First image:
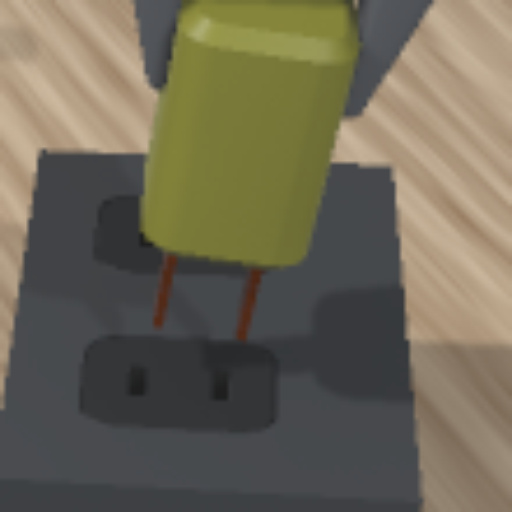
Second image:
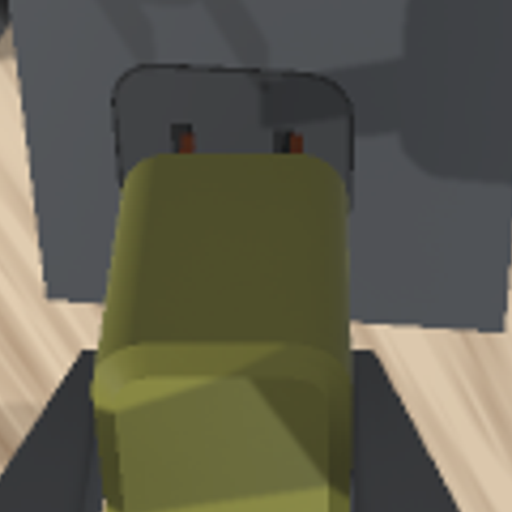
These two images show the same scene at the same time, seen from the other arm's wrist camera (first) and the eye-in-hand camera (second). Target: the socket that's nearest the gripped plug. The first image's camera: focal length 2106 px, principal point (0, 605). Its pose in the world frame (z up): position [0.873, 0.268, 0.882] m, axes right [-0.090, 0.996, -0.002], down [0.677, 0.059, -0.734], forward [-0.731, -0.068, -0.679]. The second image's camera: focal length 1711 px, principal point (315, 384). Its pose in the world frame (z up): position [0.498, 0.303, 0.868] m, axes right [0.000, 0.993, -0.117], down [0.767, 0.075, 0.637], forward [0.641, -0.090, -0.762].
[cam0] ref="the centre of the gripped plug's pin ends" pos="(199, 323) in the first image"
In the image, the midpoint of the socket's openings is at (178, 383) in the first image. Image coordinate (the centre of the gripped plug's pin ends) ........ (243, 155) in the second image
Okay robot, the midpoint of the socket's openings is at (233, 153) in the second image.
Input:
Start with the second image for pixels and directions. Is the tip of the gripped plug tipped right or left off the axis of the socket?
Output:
Left
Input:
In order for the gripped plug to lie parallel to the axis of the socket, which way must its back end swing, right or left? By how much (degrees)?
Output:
Left, 7°
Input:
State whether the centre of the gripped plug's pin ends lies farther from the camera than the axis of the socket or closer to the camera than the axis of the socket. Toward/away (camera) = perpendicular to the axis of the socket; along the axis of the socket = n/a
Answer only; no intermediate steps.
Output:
Closer
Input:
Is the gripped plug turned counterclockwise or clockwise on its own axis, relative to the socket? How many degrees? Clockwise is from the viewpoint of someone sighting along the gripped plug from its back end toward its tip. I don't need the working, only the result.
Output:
0°
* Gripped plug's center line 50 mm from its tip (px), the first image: (265, 24)
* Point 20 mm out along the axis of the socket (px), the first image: (186, 272)
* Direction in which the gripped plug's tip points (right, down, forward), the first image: [-0.11, 0.72, 0.69]
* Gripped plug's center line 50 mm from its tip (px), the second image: (226, 436)
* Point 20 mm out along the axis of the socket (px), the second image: (206, 245)
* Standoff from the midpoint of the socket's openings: 7.8 mm
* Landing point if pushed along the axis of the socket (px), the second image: (252, 121)
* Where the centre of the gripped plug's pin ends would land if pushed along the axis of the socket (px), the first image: (196, 365)
